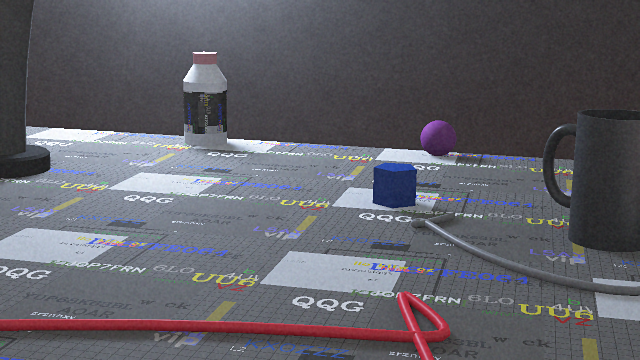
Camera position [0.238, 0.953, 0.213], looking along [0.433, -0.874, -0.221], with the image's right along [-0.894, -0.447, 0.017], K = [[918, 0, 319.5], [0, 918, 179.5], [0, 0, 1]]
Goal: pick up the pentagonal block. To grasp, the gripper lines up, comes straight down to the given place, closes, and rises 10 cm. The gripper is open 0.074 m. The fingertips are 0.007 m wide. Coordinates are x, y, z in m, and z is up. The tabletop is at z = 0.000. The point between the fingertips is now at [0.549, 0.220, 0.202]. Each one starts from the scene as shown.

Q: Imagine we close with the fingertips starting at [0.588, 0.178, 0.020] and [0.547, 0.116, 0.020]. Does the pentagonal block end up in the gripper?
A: No.

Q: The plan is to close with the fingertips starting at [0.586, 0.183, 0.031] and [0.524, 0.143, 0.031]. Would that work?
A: Yes.

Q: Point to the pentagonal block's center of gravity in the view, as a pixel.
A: [395, 185]

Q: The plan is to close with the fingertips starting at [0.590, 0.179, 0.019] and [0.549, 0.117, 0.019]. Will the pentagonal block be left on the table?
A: Yes

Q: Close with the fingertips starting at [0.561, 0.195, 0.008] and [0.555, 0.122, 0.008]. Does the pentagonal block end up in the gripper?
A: Yes.

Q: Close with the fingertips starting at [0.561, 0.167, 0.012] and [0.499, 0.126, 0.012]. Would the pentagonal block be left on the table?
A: Yes

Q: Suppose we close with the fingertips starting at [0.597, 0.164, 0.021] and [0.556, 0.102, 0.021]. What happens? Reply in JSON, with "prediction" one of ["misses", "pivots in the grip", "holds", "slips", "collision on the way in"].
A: {"prediction": "misses"}

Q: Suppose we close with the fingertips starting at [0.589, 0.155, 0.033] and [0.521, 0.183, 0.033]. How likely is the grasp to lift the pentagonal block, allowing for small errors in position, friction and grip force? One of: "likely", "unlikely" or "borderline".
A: borderline
